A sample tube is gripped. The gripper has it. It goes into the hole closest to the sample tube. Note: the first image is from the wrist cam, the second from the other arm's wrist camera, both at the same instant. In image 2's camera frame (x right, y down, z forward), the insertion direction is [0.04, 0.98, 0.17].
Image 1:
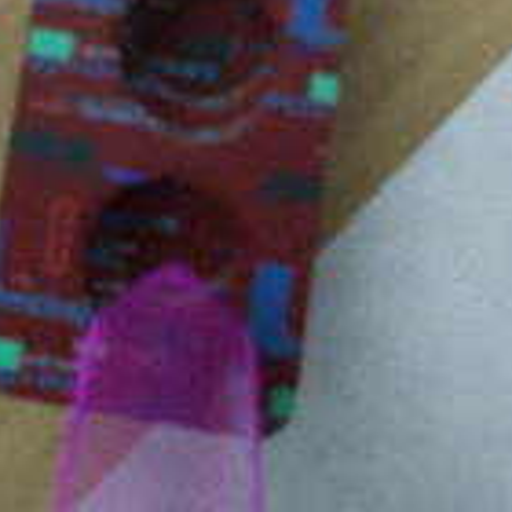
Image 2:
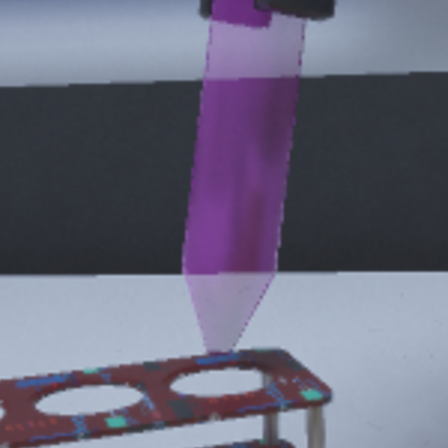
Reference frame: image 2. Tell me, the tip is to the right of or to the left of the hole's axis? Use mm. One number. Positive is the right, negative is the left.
-0.6
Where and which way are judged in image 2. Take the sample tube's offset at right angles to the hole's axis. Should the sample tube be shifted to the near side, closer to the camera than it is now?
Yes
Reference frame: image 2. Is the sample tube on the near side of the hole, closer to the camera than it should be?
No
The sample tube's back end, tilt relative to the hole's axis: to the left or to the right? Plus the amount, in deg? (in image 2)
10° right
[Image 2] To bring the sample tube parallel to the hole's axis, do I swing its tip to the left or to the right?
right
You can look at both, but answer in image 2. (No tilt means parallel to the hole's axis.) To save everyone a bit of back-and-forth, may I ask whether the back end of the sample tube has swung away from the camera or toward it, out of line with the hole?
Away
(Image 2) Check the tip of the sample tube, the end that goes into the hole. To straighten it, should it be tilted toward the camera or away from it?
Away from it
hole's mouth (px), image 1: (164, 266)
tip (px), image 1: (174, 281)
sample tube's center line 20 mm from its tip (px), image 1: (169, 354)
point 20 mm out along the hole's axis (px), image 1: (156, 310)
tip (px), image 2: (218, 353)
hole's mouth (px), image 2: (221, 377)
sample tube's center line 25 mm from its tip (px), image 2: (229, 266)
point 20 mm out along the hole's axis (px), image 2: (218, 308)
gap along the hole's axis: 6.5 mm
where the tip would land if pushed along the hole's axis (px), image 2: (219, 375)
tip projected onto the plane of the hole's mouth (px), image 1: (176, 267)
